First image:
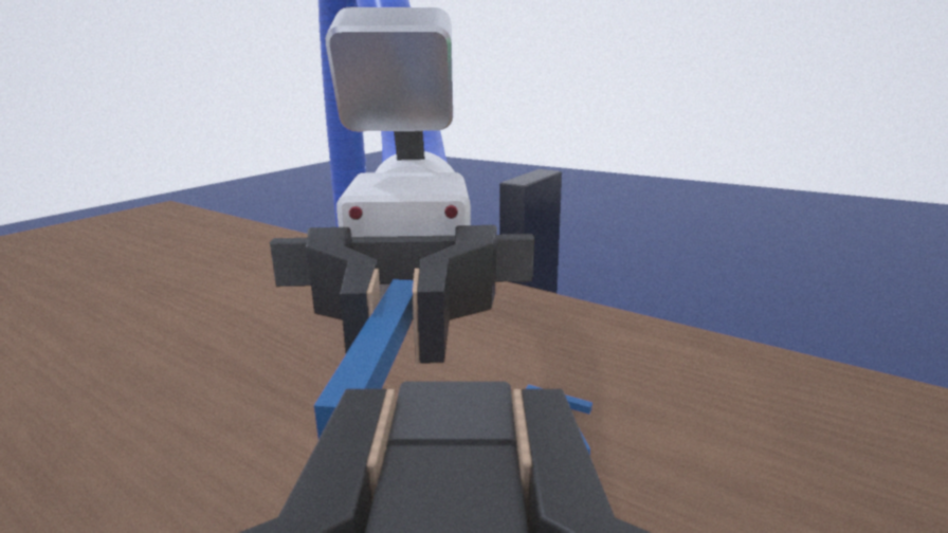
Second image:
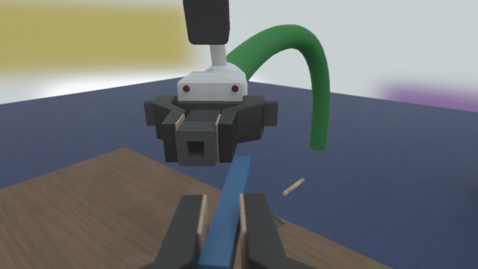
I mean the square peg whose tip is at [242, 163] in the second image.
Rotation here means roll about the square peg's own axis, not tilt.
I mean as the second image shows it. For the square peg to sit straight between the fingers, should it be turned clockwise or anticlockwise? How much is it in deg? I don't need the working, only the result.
0°
